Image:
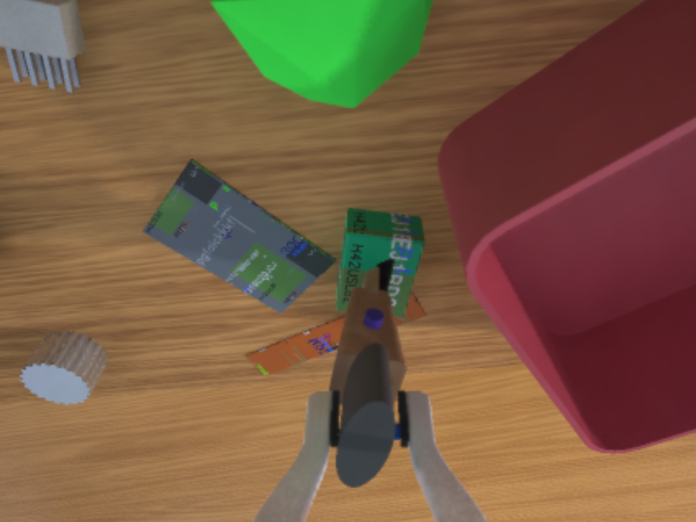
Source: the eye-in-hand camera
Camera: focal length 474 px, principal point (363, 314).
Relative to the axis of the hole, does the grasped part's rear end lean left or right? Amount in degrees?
Left, 1.3 degrees
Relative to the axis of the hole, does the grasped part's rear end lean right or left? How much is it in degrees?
Left, 1.3 degrees
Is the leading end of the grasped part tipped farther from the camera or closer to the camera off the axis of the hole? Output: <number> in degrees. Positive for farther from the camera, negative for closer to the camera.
1.4
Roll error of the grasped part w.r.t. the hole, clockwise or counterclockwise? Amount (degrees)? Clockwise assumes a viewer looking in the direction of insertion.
Clockwise, 2.1 degrees
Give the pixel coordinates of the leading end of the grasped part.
(368, 286)
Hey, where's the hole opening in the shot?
(381, 280)
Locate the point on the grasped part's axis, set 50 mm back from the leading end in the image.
(365, 384)
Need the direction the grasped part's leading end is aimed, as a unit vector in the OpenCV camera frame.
[0.02, -0.66, 0.75]
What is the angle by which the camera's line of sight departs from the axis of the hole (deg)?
38.6 degrees
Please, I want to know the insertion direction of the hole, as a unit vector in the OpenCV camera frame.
[0.00, -0.68, 0.74]
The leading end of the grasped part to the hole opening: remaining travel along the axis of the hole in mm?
3.4 mm
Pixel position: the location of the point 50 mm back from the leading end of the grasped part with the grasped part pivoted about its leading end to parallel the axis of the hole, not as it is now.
(369, 387)
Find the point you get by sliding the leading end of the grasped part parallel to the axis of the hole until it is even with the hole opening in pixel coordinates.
(368, 280)
